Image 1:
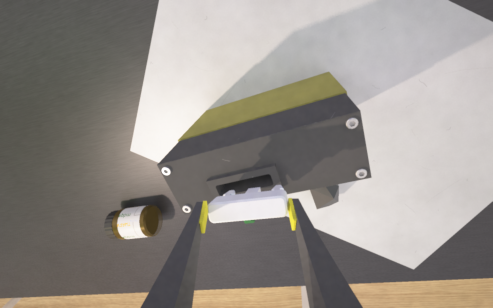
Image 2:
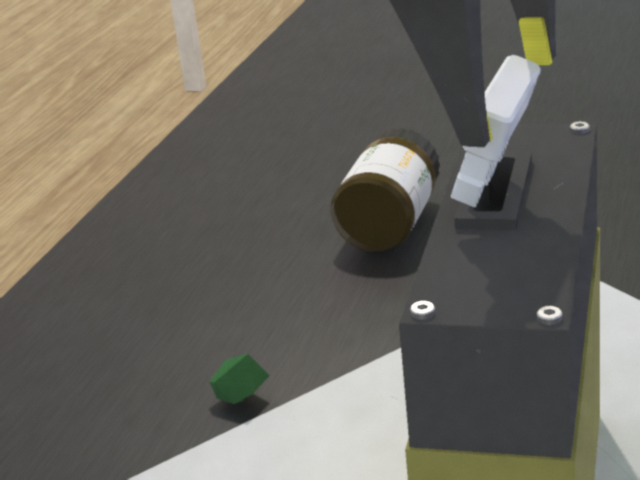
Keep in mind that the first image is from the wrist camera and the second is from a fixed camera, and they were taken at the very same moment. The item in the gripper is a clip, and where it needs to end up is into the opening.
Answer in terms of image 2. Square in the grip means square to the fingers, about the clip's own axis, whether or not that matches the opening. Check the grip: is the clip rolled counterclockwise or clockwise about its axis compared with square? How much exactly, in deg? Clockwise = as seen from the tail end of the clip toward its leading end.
7° counterclockwise
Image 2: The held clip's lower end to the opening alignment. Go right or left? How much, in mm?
5.2 mm right
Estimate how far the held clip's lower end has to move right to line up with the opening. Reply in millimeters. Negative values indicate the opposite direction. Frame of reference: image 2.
5.2
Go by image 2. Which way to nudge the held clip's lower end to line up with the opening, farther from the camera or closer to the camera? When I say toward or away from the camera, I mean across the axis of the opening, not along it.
Farther
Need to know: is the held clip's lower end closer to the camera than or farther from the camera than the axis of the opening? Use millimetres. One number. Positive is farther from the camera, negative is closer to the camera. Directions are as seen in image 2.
-6.6
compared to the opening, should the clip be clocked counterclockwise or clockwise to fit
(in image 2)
counterclockwise
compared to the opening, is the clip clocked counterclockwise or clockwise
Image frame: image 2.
clockwise
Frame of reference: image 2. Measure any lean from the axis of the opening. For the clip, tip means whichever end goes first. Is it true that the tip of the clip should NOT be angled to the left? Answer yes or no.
yes
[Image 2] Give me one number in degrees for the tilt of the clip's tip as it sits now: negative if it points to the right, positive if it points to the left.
+19°
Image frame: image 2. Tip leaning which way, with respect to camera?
Away from the camera.
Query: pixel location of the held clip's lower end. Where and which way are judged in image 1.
(255, 193)
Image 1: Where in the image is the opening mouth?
(243, 185)
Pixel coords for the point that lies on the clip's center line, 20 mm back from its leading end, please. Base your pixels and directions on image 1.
(250, 203)
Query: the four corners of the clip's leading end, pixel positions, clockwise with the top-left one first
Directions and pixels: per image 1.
(228, 190), (281, 184), (282, 197), (230, 202)
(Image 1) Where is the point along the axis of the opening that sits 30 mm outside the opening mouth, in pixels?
(235, 216)
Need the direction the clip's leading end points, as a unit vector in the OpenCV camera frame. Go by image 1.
[0.18, -0.11, 0.98]
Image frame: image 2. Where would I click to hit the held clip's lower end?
(477, 176)
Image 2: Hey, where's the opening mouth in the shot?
(494, 183)
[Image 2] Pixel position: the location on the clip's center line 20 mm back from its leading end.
(497, 121)
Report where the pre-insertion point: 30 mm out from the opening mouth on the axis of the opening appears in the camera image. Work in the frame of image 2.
(491, 92)
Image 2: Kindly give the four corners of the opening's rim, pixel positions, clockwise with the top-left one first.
(488, 157), (515, 157), (501, 211), (472, 211)
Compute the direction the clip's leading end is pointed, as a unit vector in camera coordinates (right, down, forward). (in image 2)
[-0.22, 0.78, 0.58]
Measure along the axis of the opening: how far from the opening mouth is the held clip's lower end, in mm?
5.8 mm
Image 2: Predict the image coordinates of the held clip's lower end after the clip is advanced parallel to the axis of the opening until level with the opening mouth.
(478, 193)
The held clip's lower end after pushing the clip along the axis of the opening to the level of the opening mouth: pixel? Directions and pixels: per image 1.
(256, 188)
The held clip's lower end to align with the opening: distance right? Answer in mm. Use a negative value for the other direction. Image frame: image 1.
-8.4
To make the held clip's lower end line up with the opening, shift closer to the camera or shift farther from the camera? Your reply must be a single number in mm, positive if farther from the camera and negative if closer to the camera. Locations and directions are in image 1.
0.0
